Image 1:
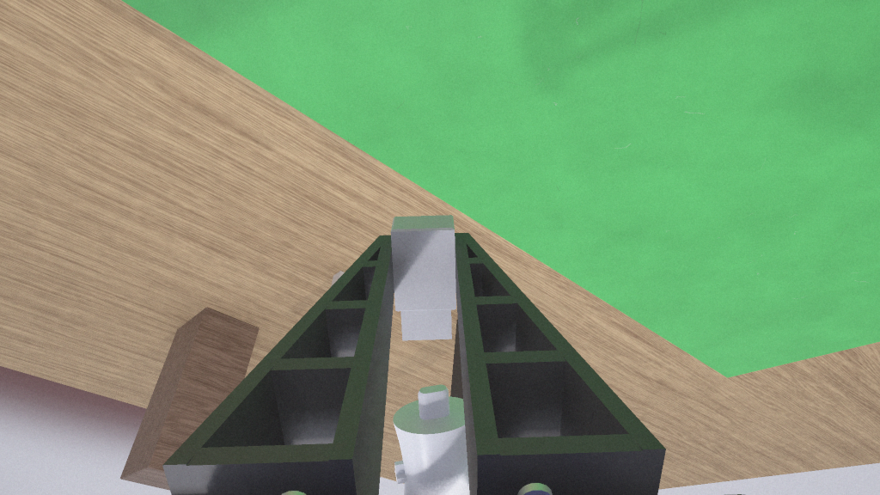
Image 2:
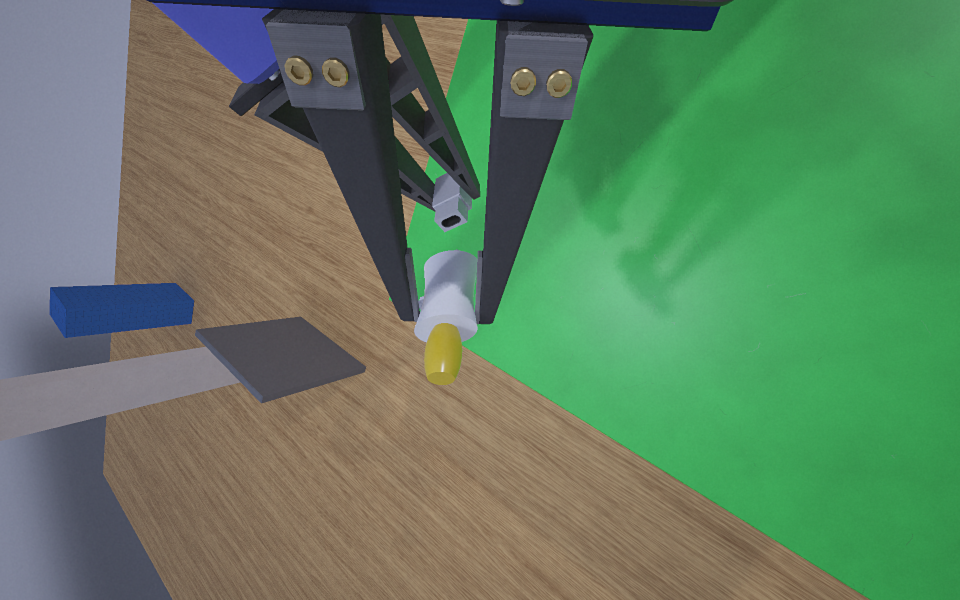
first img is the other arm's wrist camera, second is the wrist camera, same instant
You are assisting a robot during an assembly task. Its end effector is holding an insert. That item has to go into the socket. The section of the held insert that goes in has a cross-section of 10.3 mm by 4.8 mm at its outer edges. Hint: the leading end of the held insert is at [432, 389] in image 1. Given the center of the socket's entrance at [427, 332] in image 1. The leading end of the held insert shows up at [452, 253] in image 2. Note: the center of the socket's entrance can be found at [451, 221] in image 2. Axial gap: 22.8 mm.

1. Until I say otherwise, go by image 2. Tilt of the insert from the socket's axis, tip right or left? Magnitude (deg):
0.9 degrees right

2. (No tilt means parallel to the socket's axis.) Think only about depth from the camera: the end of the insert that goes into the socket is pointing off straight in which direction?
Away from the camera

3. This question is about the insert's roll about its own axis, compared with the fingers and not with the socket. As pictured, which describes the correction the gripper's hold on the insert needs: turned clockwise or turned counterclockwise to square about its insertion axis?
It needs to be turned clockwise.

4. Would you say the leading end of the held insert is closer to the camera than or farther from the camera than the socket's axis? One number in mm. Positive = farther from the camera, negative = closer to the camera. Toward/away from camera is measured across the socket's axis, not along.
+1.0

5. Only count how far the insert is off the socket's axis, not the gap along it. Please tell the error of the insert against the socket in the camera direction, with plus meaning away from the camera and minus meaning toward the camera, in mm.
+1.0 mm

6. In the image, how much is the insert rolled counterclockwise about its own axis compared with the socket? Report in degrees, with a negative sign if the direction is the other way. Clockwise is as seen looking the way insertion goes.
-11.0

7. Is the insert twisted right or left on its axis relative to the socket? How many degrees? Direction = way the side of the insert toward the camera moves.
11.0 degrees right

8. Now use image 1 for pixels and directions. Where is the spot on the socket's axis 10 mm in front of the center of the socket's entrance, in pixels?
[428, 359]

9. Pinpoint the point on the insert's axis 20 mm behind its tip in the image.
[436, 440]

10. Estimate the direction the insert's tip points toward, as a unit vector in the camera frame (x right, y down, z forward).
[-0.06, -0.96, -0.28]

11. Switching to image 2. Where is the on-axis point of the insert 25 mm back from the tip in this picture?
[449, 290]

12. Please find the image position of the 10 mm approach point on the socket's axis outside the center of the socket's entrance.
[450, 234]

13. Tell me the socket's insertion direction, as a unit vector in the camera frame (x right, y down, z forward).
[0.01, -0.81, 0.59]

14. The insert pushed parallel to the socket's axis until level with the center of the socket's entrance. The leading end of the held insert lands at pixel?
[454, 223]

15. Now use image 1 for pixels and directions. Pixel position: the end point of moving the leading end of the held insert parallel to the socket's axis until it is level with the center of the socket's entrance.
[430, 328]
